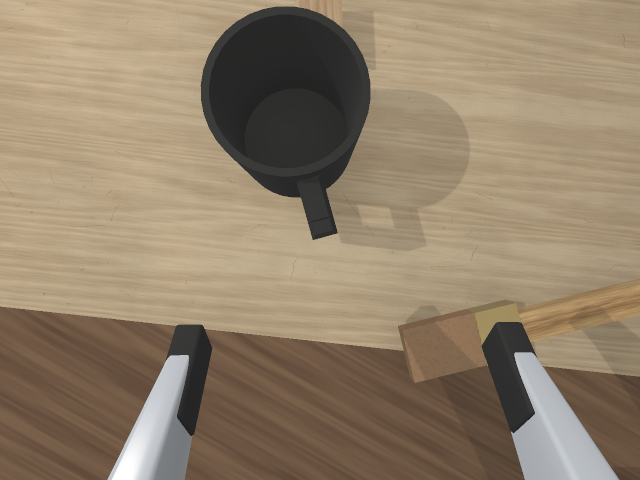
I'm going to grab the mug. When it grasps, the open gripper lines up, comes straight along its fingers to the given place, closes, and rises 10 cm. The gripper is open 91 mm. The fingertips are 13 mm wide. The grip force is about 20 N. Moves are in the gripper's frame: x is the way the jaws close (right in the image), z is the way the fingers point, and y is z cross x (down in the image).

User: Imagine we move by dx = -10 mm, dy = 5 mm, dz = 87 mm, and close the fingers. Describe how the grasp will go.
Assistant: It's held firmly, and lifts cleanly.

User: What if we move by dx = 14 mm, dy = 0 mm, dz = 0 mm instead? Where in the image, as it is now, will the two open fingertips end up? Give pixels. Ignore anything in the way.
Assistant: [251, 336] and [529, 334]

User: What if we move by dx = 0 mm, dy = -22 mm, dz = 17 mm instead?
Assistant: [204, 252] and [491, 251]
